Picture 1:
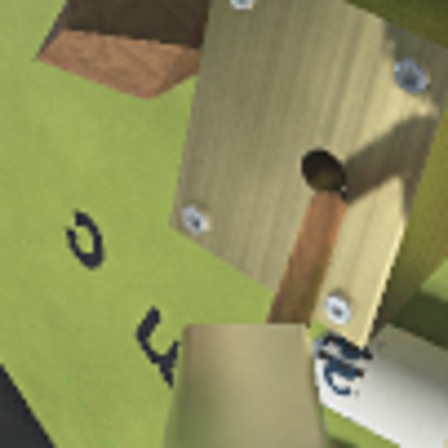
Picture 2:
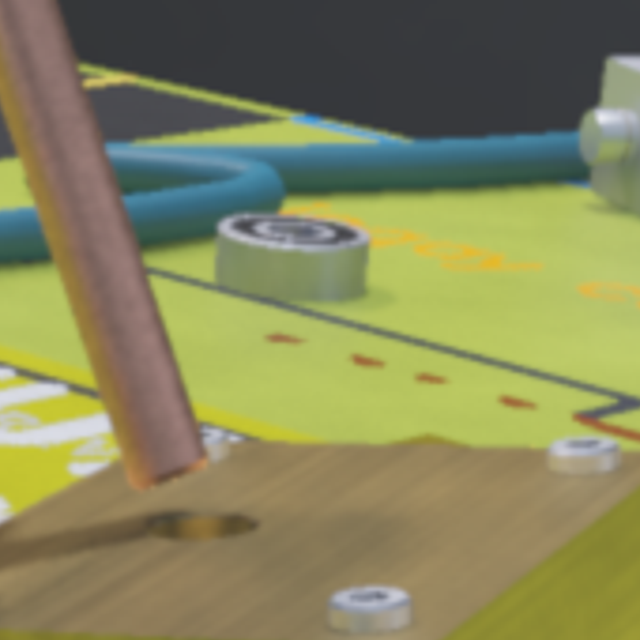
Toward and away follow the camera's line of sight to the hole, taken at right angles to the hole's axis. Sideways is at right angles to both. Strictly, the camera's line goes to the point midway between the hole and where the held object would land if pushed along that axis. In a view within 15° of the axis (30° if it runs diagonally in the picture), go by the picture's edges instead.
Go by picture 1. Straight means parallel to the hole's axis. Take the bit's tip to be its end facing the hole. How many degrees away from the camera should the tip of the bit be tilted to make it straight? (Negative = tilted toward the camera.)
-5°
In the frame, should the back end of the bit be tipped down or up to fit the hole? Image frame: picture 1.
up
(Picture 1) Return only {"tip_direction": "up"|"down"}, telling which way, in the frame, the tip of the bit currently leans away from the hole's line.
{"tip_direction": "up"}
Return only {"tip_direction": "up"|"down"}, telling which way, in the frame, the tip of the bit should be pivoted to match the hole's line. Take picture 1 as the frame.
{"tip_direction": "down"}
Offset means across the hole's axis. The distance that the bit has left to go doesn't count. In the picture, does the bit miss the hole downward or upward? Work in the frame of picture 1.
It misses downward in the picture.
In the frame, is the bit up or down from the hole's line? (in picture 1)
It's down from the line in the frame.
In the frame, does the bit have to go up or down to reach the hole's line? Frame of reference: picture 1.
It has to go up in the frame.
